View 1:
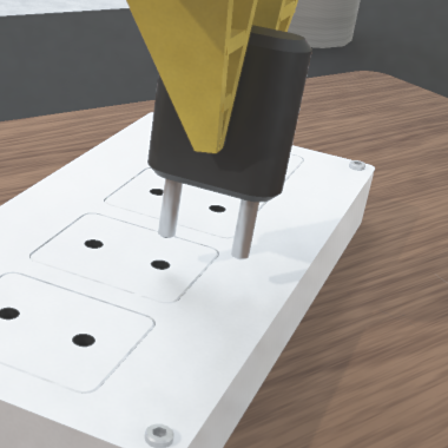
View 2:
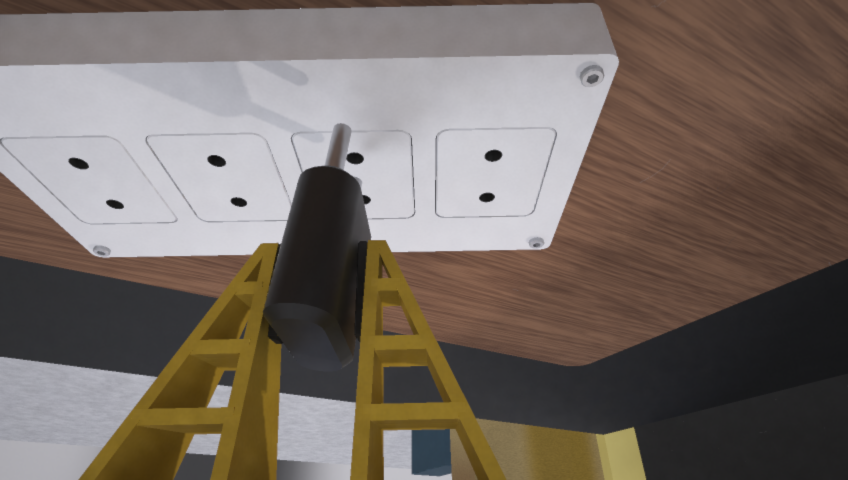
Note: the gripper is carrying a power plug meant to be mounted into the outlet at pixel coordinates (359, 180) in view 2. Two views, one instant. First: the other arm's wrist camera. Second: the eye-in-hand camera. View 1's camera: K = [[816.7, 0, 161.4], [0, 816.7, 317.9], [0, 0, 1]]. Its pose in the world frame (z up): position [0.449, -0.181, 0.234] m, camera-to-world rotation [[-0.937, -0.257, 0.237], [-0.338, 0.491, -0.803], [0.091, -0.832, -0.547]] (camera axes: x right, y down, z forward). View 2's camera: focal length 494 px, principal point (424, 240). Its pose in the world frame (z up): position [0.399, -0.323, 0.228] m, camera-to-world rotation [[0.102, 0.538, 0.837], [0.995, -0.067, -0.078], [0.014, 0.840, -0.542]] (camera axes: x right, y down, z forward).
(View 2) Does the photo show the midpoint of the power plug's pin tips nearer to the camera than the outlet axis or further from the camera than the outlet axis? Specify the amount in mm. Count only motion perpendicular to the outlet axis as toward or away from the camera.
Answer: Nearer, 19.7 mm
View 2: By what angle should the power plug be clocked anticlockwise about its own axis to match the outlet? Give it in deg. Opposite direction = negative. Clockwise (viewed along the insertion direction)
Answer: -1
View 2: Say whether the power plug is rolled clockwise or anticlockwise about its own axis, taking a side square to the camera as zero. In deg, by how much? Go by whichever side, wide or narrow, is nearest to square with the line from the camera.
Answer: Anticlockwise, 17°
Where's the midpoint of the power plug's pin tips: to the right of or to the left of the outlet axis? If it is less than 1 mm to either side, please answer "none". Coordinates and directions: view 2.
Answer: Left
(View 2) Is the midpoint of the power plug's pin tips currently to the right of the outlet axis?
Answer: No
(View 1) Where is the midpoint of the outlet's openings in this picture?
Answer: (126, 254)
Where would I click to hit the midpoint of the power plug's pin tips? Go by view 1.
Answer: (202, 246)
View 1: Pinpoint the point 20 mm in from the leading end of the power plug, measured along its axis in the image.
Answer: (215, 166)
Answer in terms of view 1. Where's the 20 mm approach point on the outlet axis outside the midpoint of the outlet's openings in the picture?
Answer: (132, 181)
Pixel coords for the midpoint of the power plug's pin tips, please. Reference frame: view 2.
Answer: (349, 156)
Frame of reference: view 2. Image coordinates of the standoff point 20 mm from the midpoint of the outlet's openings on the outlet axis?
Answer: (354, 236)
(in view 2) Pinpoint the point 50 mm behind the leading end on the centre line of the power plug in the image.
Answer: (310, 344)
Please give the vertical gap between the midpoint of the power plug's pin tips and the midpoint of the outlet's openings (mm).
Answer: 8.8 mm
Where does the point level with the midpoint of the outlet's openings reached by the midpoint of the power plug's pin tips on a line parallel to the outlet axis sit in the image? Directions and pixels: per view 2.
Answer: (351, 131)
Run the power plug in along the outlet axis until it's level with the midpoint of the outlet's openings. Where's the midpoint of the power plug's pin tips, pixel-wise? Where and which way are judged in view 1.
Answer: (198, 277)
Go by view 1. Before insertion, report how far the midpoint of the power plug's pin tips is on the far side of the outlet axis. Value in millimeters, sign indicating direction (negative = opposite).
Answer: -7.9
